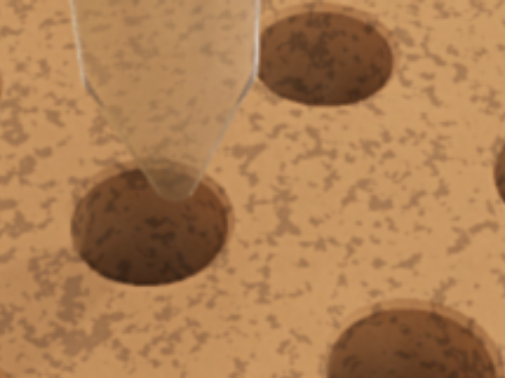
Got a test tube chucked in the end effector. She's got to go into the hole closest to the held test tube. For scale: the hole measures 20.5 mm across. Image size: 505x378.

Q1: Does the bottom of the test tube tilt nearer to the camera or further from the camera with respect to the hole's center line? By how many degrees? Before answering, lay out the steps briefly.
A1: Bottom at [175, 186]
20 mm back along its center line: [167, 46]
If it were straight, that would be at [167, 46]
The difference has a component of 0.0 px further from the camera
At about 6.16 px/mm, that's 0.0 / 6.16 = 0.0 mm
Its top leans asin(0.0 / 20) = 0° that way
Answer: 0 degrees

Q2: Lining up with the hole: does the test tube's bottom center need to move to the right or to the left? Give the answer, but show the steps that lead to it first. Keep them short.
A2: Bottom at [175, 186], hole at [149, 220]
Gap along the axis ≈ 4.1 mm
Pushed straight in, it lands at [176, 211]
Its miss has a component of 28.3 px to the right
Scale that way ≈ 7.73 px/mm
Offset = 28.3 / 7.73 = 3.7 mm
Answer: Left

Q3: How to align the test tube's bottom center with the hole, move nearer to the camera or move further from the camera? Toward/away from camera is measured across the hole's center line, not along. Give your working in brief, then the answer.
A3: Bottom at [175, 186], hole at [149, 220]
Gap along the axis ≈ 4.1 mm
Pushed straight in, it lands at [176, 211]
Its miss has a component of 7.9 px further from the camera
Scale that way ≈ 5.75 px/mm
Offset = 7.9 / 5.75 = 1.4 mm
Answer: Nearer
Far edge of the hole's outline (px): [145, 163]
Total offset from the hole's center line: 3.9 mm
